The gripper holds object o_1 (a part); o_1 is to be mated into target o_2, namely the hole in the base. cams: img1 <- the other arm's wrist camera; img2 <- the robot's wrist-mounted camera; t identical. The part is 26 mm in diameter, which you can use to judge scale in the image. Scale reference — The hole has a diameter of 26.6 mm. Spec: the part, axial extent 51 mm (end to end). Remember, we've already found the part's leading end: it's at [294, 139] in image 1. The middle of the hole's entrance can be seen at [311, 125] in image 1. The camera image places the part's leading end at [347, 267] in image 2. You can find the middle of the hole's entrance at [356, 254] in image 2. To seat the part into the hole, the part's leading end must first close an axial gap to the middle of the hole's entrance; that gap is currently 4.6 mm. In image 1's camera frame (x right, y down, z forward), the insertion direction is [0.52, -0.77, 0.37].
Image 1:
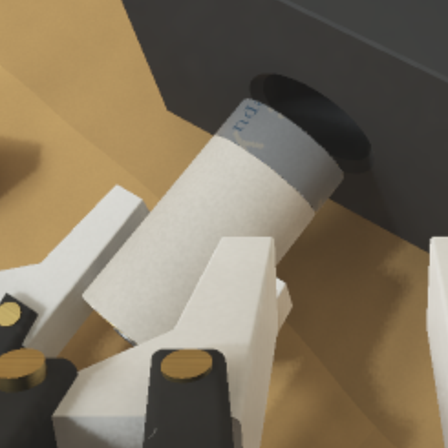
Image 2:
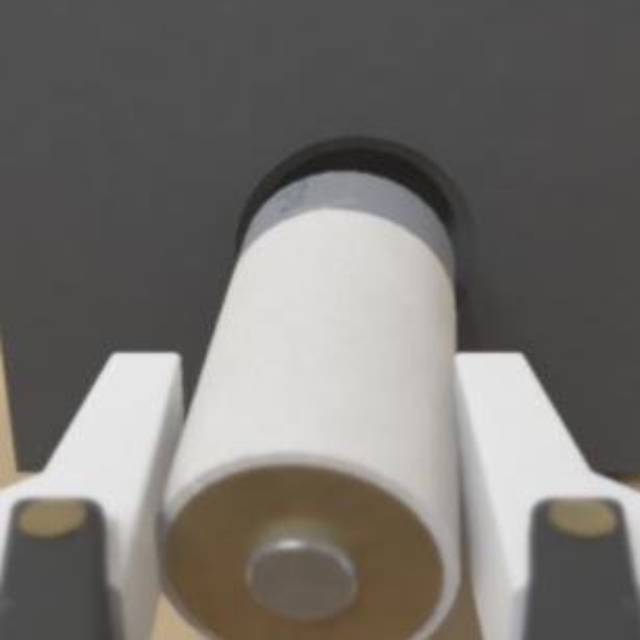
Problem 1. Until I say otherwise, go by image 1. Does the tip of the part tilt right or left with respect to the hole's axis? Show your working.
Tip at [294, 139]
50 mm back along its center line: [135, 336]
If it were straight, that would be at [144, 342]
The difference has a component of 10.2 px left
At about 5.34 px/mm, that's 10.2 / 5.34 = 1.9 mm
Its rear end leans asin(1.9 / 50) = 2° that way, so its tip points right
=> Right
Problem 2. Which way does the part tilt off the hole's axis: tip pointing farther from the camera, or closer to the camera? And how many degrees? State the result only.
10 degrees closer
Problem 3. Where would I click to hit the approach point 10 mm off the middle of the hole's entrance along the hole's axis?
[284, 162]
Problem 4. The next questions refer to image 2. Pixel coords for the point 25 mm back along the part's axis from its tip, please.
[329, 390]
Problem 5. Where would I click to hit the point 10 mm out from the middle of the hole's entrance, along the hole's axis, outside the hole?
[358, 285]
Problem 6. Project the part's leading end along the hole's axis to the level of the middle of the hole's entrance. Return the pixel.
[346, 253]
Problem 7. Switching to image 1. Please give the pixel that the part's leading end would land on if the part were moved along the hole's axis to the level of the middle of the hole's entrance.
[306, 122]
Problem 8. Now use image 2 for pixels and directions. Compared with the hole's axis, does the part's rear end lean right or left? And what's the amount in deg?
6 degrees left
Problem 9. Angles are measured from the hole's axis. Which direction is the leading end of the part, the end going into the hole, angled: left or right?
right
